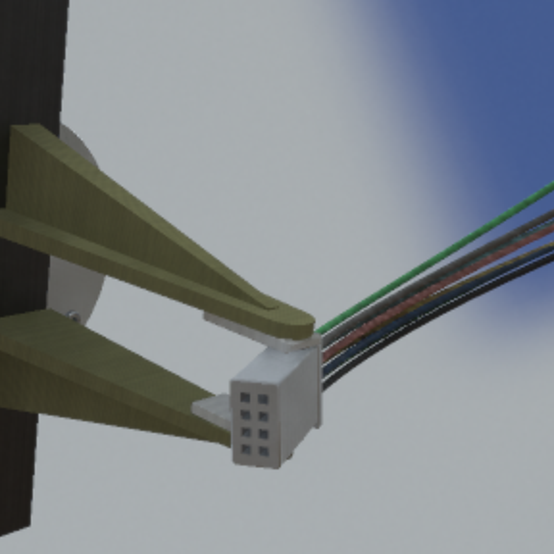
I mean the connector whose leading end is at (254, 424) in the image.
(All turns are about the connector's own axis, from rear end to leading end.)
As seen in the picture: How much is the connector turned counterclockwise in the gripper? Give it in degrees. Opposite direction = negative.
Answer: 9
